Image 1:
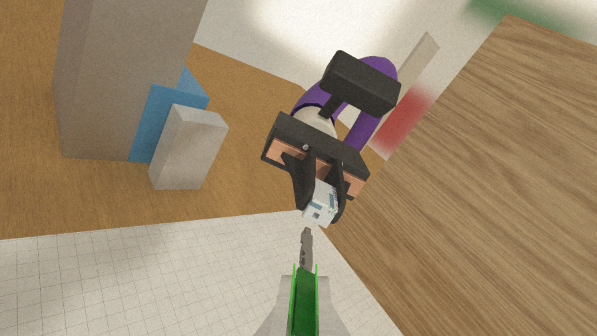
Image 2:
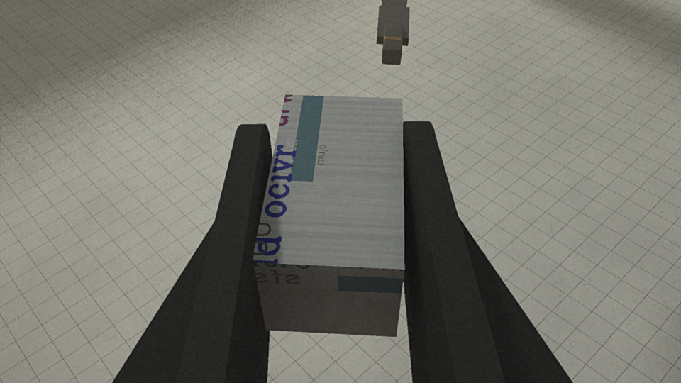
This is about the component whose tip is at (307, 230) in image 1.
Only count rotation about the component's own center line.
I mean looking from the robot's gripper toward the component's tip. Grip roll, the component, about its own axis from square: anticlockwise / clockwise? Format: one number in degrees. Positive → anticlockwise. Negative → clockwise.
-26

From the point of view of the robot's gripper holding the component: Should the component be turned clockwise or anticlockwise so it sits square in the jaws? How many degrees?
anticlockwise, 26 deg

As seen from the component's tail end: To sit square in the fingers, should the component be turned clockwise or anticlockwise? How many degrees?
anticlockwise, 26 deg
